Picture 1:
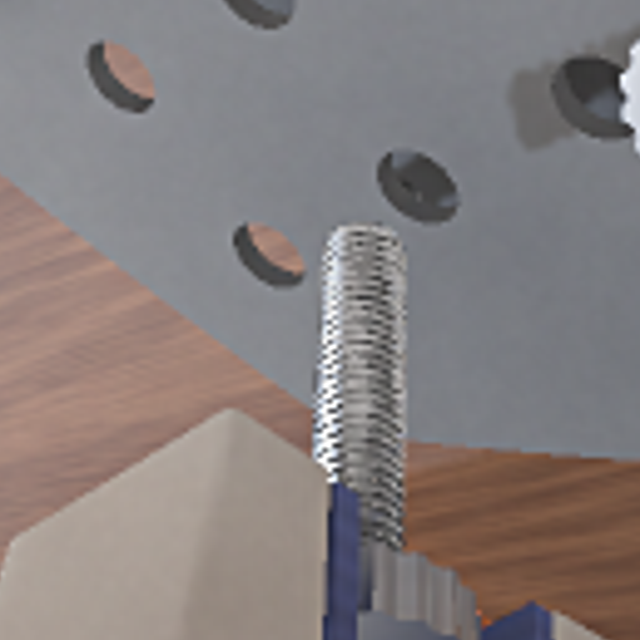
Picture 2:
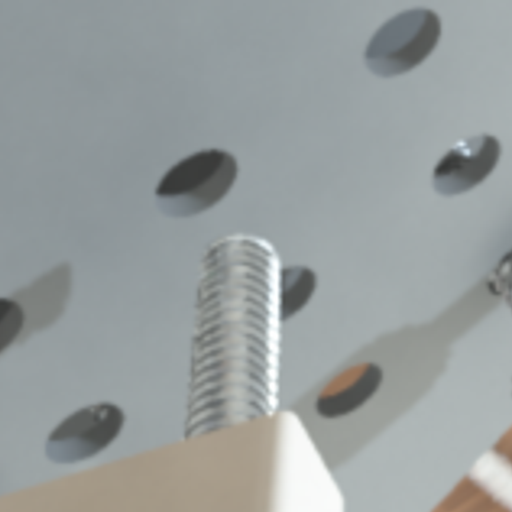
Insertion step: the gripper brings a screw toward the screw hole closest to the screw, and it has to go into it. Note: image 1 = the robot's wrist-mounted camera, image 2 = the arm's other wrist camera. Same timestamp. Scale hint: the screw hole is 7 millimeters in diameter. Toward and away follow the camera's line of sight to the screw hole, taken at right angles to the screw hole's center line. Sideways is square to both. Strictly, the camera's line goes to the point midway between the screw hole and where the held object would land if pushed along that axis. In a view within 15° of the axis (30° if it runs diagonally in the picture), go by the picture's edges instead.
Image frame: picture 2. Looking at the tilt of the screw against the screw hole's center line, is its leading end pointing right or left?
right

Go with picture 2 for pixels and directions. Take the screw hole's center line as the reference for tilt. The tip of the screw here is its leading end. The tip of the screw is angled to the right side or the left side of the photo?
It is angled to the right side.

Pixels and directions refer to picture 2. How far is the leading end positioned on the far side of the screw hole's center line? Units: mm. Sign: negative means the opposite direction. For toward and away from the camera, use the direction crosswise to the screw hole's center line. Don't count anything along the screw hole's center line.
0

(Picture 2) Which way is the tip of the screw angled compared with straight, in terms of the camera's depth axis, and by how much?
Away from the camera, 18.4°

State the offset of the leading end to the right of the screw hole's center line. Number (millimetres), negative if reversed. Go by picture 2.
0

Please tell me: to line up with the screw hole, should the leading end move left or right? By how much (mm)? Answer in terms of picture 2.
0 mm

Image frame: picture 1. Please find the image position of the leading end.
(363, 249)

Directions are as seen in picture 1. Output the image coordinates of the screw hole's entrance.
(417, 187)

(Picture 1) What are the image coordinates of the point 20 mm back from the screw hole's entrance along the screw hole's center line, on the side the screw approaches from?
(276, 353)

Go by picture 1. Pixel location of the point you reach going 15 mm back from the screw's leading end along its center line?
(359, 399)

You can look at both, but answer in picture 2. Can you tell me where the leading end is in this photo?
(240, 262)

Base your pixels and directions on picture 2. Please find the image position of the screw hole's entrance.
(196, 184)

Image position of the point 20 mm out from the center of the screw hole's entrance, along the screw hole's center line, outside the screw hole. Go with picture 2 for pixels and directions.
(311, 395)

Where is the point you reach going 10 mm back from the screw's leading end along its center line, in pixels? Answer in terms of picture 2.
(233, 368)

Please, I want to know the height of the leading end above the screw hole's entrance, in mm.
8

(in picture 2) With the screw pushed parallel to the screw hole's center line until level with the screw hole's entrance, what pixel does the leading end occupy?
(197, 184)

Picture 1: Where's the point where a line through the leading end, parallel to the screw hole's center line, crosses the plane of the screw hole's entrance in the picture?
(416, 186)
